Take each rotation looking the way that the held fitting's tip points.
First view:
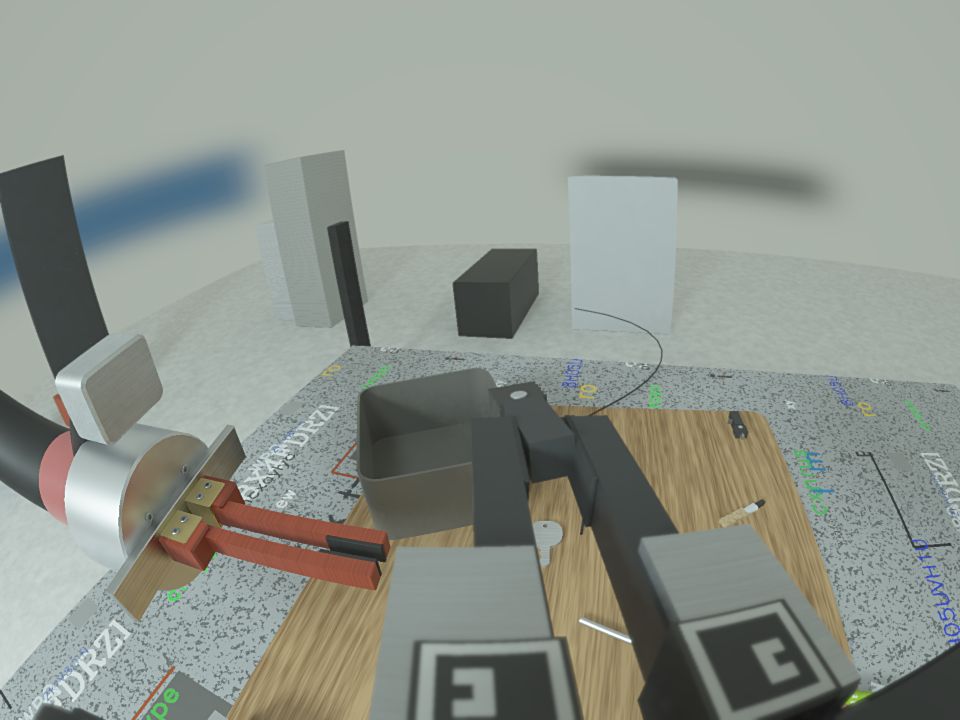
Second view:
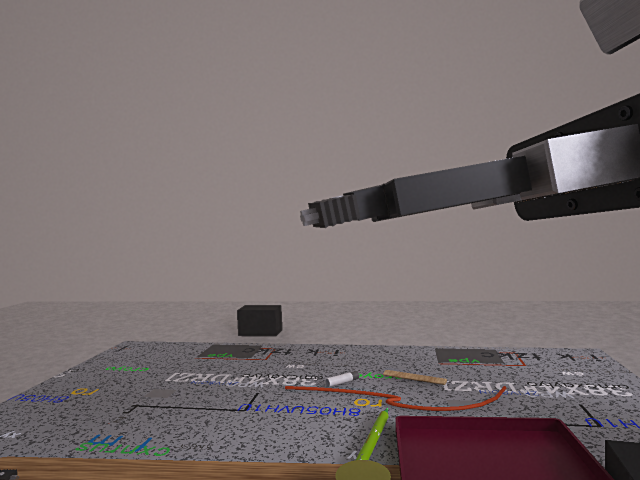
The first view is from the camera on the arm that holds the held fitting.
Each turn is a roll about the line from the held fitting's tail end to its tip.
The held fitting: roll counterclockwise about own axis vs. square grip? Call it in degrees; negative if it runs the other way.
7.1
